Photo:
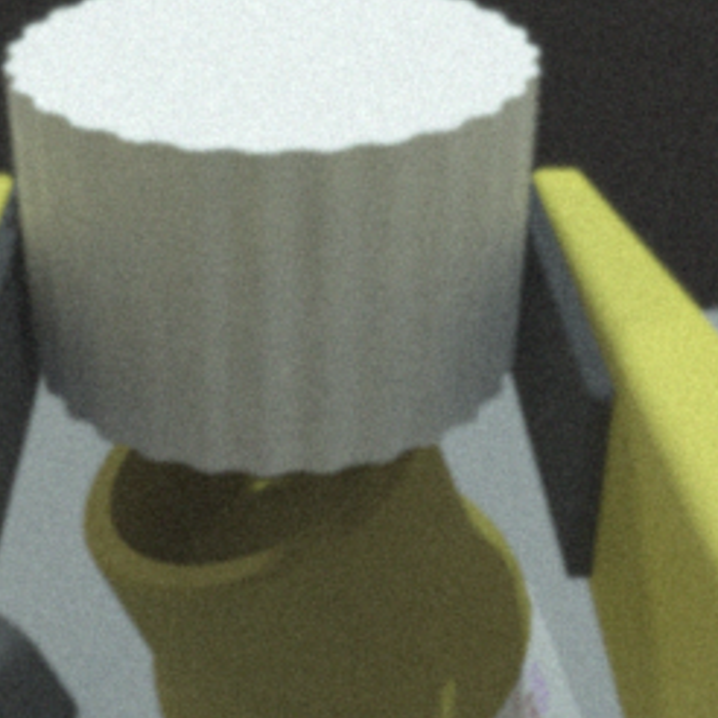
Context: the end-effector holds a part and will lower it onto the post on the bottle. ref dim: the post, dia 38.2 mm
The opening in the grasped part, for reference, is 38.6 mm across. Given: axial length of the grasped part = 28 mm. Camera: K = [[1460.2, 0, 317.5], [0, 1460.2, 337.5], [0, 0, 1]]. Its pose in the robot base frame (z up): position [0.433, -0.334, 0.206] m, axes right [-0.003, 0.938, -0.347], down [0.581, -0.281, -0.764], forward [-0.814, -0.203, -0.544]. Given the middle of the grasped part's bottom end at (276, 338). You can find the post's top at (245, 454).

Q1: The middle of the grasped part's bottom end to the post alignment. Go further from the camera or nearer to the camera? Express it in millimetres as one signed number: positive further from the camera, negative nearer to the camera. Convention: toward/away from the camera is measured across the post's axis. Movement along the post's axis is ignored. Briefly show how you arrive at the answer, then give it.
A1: Bottom at (276, 338), post at (245, 454)
Gap along the axis ≈ 17.5 mm
Pushed straight on, it lands at (340, 473)
Its miss has a component of 59.6 px nearer to the camera
Scale that way ≈ 5.91 px/mm
Offset = 59.6 / 5.91 = 10.1 mm
=> 10.1
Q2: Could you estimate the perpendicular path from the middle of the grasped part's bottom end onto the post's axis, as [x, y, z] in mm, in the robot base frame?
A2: [-7.2, -10.5, 0.0]
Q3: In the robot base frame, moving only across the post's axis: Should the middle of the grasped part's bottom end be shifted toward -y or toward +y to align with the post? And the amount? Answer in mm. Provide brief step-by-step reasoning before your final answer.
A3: Move to the right ≈ -7.8 mm, along [-0.30, 0.95, 0.00]
Move further from the camera ≈ 10.1 mm, along [-0.95, -0.30, 0.00]
y: -7.8 × 0.95 + 10.1 × -0.3 = -10.4 mm
=> -y, 10.4 mm
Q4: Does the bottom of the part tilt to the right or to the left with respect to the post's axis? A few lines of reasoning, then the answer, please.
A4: Bottom at (276, 338)
20 mm back along its center line: (274, 136)
If it were straight, that would be at (191, 158)
The difference has a component of 84.2 px to the right
At about 11.68 px/mm, that's 84.2 / 11.68 = 7.2 mm
Its upper end leans asin(7.2 / 20) = 21° that way, so its bottom points to the left
=> left
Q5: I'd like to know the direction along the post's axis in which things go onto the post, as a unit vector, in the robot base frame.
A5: [0.00, 0.00, -1.00]
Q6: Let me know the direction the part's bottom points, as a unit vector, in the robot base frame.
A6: [0.09, -0.35, -0.93]
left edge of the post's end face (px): (88, 533)
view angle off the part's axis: 60°
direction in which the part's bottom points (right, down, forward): [0.00, 0.87, 0.50]
